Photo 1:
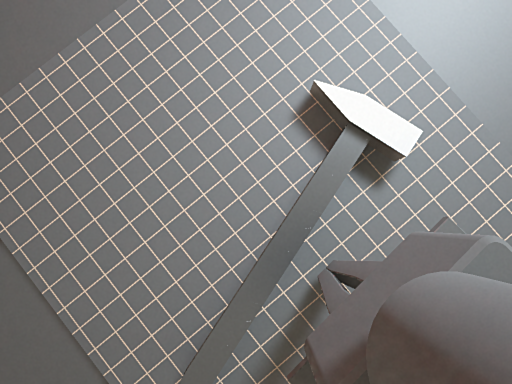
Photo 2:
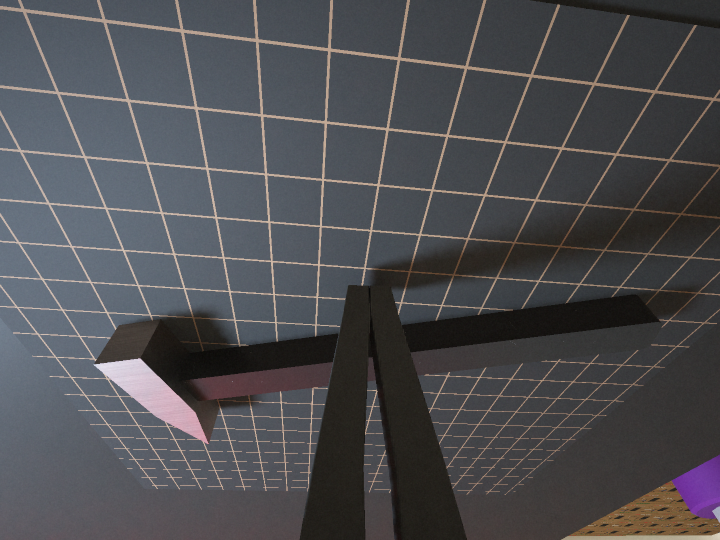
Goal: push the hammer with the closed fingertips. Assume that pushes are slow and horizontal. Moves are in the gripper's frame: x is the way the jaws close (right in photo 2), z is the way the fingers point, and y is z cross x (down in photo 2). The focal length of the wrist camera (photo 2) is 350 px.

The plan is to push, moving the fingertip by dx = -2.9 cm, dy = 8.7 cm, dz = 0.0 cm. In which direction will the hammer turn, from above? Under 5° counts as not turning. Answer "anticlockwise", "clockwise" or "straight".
clockwise

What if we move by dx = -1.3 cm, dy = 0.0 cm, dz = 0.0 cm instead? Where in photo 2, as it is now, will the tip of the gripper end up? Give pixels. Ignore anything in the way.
(340, 296)

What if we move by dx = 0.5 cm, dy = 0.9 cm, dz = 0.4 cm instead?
(376, 302)

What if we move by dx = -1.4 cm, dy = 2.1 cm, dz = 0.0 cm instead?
(338, 326)
